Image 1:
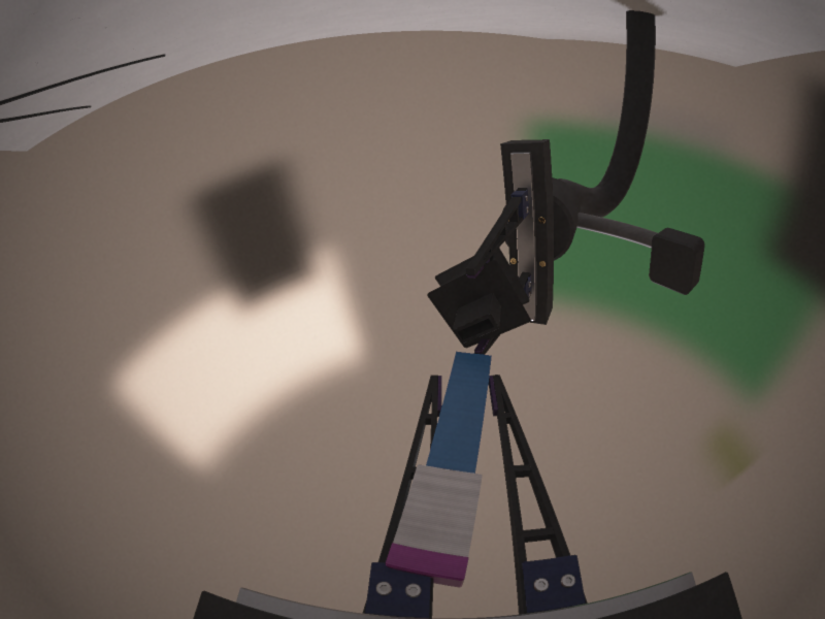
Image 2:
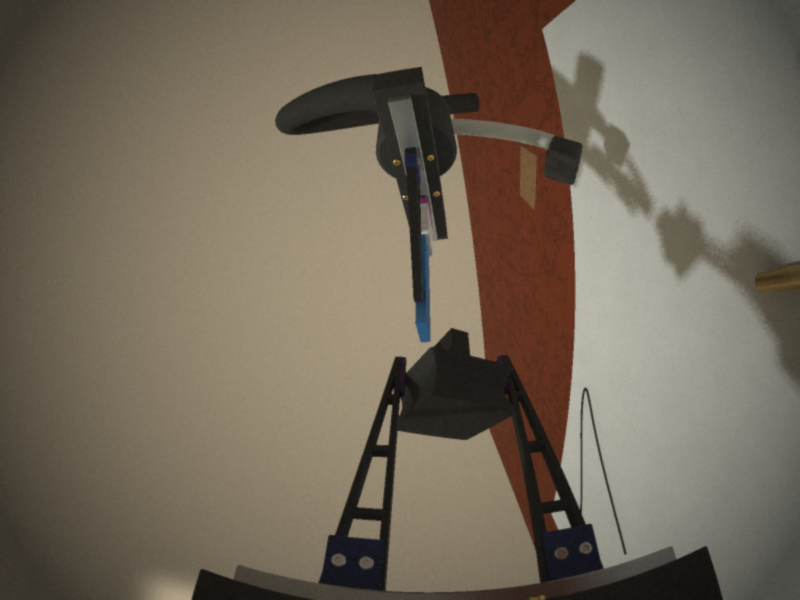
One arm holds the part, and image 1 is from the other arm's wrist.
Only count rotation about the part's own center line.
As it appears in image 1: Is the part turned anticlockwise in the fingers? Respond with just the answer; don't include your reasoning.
Yes
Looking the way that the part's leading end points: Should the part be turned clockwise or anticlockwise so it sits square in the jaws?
Anticlockwise
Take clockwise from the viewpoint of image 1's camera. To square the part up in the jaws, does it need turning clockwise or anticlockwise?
Clockwise
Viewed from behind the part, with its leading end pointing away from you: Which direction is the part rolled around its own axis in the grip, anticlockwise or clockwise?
Clockwise
